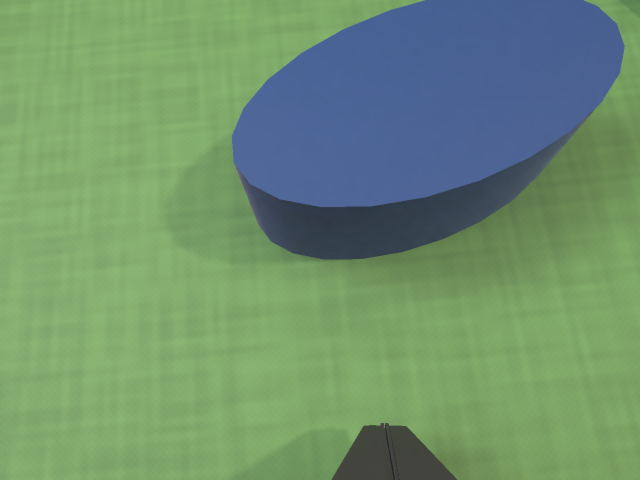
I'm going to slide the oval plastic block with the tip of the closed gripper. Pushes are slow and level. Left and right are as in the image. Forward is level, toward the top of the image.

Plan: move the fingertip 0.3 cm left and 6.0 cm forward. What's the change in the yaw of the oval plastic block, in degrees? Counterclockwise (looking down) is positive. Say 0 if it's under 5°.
-20

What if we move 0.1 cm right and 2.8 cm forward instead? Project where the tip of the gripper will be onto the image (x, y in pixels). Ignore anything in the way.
(383, 294)

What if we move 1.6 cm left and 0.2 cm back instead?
(304, 446)

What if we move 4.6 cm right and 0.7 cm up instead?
(638, 438)

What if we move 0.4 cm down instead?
(382, 435)
